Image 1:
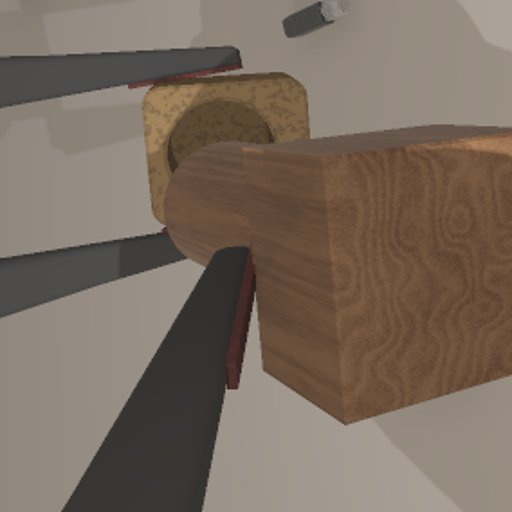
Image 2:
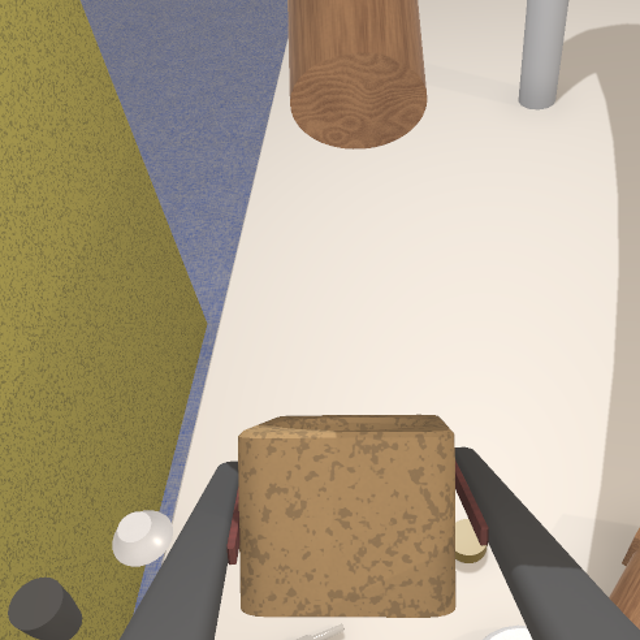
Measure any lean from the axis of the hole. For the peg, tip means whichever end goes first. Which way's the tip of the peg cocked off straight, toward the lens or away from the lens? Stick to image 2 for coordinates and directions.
Toward

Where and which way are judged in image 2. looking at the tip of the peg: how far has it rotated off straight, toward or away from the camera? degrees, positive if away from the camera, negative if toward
-18.6°

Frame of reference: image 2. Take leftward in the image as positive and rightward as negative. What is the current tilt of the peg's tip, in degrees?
-2.2°

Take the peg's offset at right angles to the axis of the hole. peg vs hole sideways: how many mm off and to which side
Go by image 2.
2.1 mm, right

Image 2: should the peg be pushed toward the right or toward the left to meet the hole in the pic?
toward the left

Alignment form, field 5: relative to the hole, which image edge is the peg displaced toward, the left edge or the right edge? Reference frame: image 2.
Right edge
